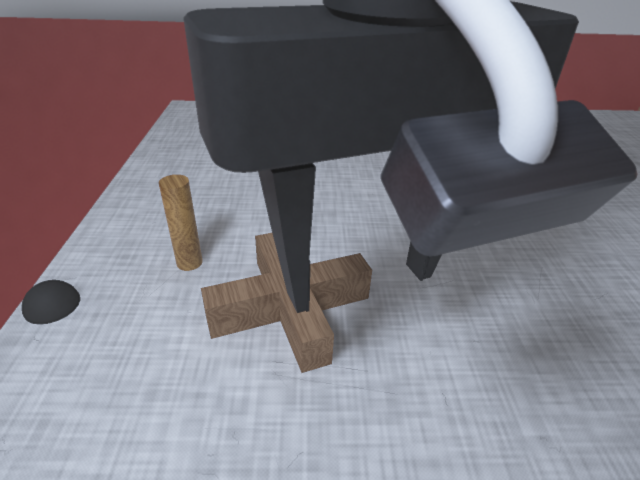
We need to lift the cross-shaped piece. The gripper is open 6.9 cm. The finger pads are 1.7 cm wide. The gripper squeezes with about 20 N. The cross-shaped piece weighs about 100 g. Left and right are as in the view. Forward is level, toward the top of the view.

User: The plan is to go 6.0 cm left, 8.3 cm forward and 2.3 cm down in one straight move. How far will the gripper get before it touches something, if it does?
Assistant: All the way
